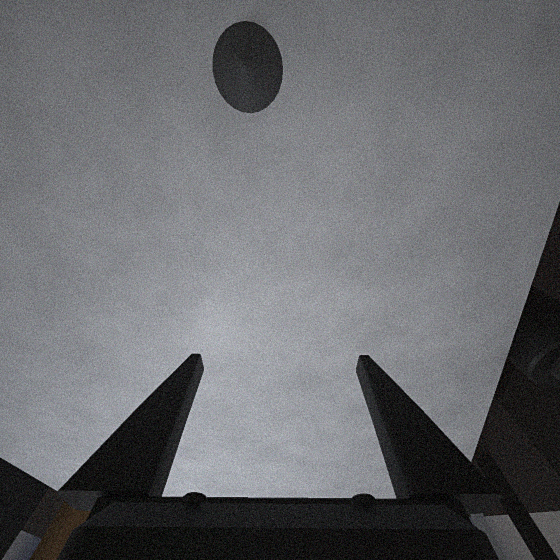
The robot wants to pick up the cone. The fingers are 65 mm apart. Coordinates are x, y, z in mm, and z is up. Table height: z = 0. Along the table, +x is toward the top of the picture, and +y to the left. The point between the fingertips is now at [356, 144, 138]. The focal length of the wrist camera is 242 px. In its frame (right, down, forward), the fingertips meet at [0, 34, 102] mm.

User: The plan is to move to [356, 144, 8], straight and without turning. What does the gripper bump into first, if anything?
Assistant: Nothing
